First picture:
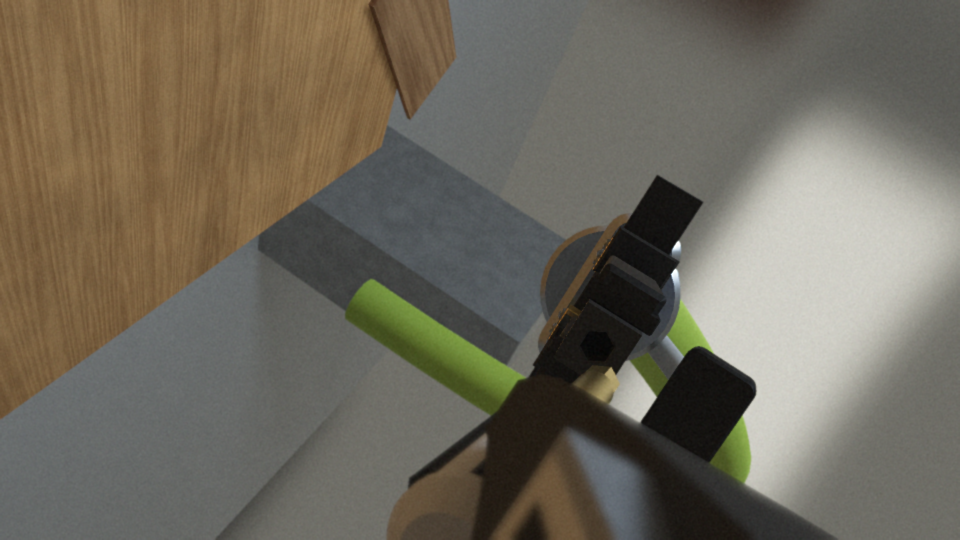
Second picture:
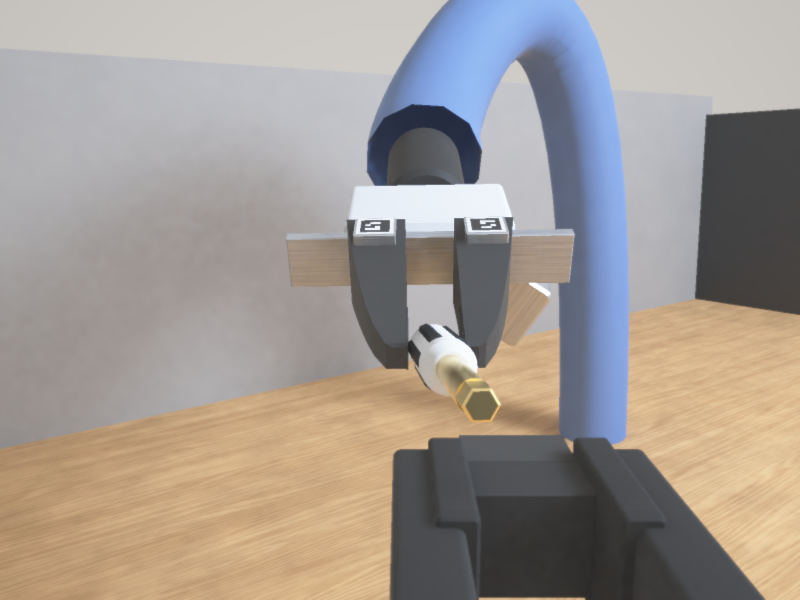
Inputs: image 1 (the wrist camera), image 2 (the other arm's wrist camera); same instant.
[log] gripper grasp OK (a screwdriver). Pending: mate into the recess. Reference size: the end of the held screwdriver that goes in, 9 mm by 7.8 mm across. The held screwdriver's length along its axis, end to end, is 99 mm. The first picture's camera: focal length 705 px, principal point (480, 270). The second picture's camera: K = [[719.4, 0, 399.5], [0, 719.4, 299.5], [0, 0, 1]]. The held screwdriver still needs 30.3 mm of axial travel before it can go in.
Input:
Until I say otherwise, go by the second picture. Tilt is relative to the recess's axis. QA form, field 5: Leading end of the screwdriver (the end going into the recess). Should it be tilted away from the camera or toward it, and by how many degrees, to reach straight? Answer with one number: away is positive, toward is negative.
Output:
5°
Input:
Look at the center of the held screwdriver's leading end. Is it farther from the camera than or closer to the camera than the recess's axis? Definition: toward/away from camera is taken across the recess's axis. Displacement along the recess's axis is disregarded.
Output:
closer
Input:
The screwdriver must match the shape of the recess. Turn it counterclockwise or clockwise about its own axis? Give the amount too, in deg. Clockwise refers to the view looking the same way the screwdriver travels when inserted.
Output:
0°
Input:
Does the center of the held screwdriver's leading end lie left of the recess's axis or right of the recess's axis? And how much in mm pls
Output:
0 mm
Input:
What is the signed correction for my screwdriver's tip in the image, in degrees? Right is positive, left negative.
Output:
-6°
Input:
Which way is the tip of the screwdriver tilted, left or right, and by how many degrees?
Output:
Right, 6 degrees
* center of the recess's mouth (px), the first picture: (597, 346)
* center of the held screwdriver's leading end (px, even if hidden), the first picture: (601, 381)
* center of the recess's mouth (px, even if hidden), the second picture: (509, 479)
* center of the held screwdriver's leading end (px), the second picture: (481, 405)
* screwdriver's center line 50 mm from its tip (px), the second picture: (450, 369)
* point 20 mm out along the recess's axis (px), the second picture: (495, 438)
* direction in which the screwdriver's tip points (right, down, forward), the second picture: [0.07, 0.07, -0.99]
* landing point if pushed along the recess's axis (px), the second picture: (500, 460)
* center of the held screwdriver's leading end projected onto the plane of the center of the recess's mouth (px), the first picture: (604, 359)
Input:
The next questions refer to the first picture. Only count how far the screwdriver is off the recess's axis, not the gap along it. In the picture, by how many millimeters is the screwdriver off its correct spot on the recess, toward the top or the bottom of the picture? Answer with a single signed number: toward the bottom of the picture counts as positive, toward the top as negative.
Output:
+3 mm
